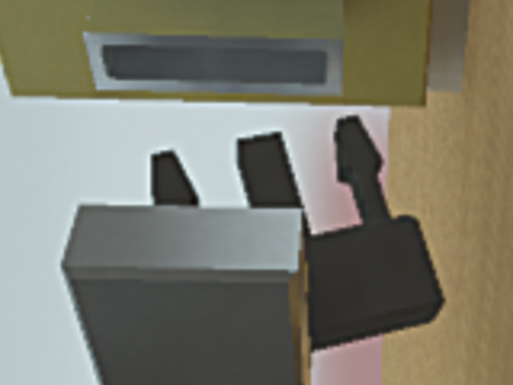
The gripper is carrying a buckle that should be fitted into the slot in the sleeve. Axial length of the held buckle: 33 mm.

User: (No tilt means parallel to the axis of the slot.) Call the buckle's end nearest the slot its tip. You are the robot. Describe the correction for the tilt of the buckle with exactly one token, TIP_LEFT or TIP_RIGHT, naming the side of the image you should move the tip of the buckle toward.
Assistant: TIP_RIGHT

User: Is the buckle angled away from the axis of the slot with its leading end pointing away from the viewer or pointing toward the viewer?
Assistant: toward

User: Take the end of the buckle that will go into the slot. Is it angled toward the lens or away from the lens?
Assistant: Toward the lens

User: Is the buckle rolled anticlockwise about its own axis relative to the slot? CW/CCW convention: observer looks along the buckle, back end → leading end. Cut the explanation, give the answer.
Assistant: no

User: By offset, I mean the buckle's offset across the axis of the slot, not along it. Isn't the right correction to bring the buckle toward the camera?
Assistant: Yes

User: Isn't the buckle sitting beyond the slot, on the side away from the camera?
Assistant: Yes

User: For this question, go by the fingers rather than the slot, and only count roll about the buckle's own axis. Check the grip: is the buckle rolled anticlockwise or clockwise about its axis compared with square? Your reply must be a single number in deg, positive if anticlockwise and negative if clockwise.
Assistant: 0.1
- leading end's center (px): (257, 142)
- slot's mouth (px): (216, 65)
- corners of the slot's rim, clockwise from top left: (98, 44), (328, 50), (329, 84), (106, 79)
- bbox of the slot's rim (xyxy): [98, 44, 329, 84]
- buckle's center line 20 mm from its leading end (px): (291, 262)
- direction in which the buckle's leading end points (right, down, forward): [-0.29, -0.92, 0.26]
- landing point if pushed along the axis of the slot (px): (265, 80)
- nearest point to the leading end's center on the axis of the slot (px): (204, 126)
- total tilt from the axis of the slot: 29.7°
